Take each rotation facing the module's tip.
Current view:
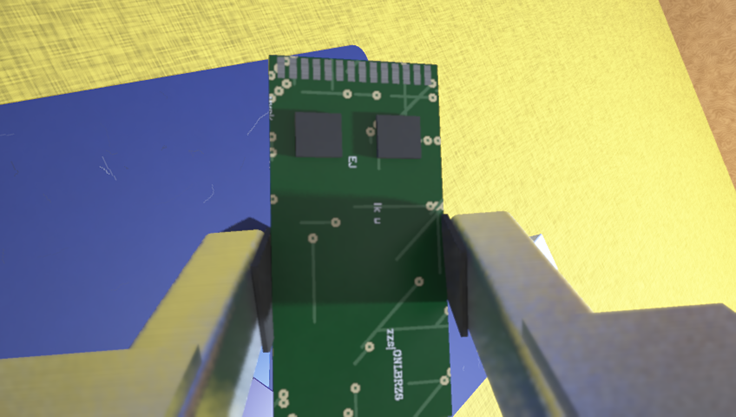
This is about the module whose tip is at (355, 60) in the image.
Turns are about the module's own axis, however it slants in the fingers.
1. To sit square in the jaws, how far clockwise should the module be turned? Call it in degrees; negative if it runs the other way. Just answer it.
13.8
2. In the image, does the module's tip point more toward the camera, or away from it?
away
